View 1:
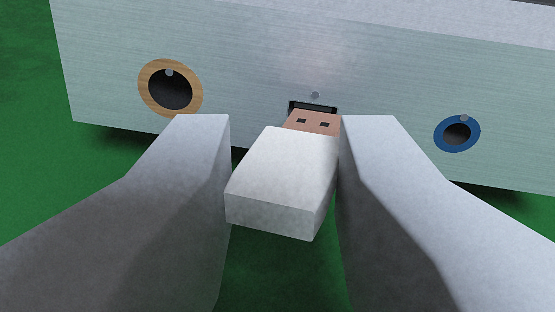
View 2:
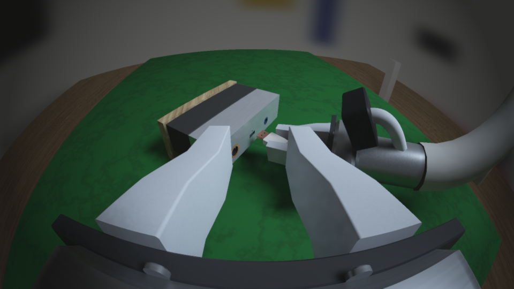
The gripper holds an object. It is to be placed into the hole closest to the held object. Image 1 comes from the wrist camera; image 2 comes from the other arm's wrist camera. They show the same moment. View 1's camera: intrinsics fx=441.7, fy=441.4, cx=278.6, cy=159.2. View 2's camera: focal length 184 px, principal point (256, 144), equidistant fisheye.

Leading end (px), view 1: (318, 119)
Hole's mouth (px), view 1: (312, 112)
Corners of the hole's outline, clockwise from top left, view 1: (289, 100), (337, 107), (334, 123), (287, 116)
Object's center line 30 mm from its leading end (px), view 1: (278, 194)
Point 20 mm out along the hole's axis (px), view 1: (307, 157)
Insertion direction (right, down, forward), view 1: [0.12, -0.58, 0.80]
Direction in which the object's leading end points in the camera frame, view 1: [0.31, -0.52, 0.80]
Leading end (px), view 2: (259, 133)
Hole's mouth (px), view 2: (252, 134)
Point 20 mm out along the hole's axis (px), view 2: (266, 139)
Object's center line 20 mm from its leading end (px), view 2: (272, 140)
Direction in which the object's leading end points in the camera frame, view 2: [-0.75, -0.43, 0.50]
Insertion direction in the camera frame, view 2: [-0.87, -0.34, 0.36]
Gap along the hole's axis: 9.3 mm
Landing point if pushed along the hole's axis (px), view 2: (252, 131)
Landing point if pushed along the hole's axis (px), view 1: (320, 100)
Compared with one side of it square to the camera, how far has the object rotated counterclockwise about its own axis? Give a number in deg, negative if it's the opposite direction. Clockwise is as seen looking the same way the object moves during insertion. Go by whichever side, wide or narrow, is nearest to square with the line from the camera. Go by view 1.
21
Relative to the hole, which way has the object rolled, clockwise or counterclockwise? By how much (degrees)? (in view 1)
Counterclockwise, 6°
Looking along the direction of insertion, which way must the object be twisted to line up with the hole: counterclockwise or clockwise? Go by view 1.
clockwise
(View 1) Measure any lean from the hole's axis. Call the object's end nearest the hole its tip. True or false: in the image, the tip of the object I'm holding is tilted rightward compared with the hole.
True
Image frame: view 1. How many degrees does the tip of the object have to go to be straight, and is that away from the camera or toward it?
2°, toward the camera
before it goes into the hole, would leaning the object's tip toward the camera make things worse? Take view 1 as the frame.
no
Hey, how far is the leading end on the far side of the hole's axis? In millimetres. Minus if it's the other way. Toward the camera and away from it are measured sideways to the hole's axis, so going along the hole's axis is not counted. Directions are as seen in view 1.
-3.4
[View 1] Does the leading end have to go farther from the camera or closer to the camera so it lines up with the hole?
Farther
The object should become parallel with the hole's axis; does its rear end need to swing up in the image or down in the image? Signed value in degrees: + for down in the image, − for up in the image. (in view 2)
-6
